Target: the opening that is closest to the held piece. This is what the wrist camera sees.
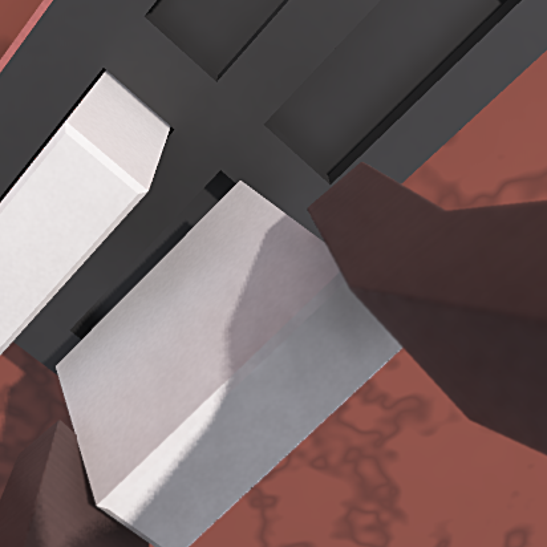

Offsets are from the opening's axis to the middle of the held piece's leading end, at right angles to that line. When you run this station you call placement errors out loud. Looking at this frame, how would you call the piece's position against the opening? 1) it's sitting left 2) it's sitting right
2

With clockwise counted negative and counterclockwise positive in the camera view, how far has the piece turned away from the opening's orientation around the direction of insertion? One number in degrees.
-6°

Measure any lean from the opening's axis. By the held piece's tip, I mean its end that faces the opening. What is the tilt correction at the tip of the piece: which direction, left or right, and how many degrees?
Right, 19°

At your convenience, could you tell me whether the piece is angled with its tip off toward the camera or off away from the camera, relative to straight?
Away

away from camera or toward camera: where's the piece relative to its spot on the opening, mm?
toward camera, 4 mm
